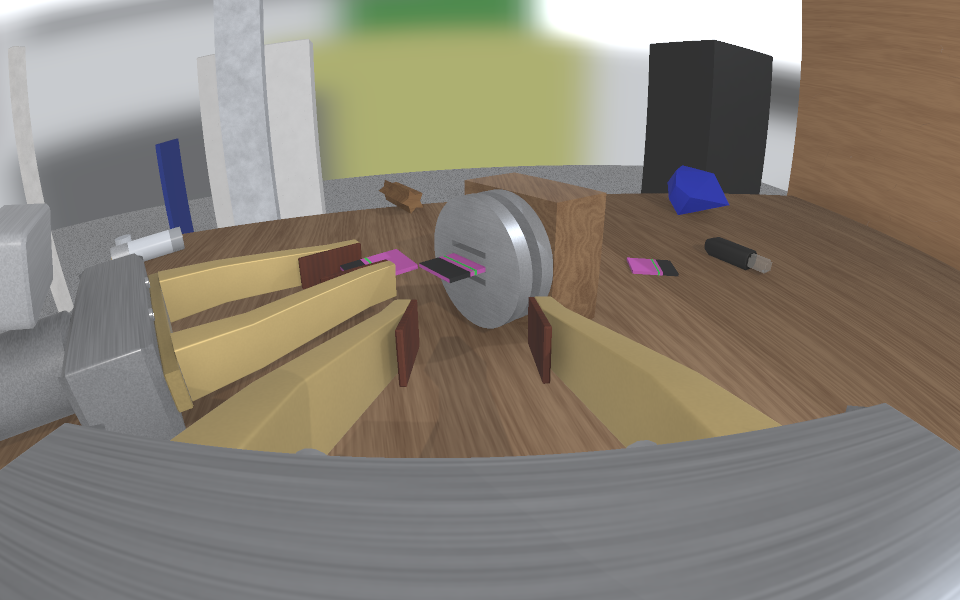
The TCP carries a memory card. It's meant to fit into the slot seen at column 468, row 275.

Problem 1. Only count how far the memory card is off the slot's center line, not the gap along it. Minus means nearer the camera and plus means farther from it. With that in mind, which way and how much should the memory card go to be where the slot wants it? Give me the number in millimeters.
-29.2 mm

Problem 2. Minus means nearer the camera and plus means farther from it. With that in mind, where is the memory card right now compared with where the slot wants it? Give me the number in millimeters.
+29.2 mm

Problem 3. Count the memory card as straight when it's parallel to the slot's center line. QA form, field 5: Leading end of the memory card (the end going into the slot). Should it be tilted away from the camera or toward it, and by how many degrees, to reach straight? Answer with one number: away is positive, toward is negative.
5°

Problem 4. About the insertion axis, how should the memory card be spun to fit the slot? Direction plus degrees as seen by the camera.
CCW 3°

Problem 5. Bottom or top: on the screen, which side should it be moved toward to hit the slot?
bottom

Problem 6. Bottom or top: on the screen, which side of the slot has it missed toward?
top

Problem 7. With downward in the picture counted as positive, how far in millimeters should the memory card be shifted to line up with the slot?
+16.3 mm
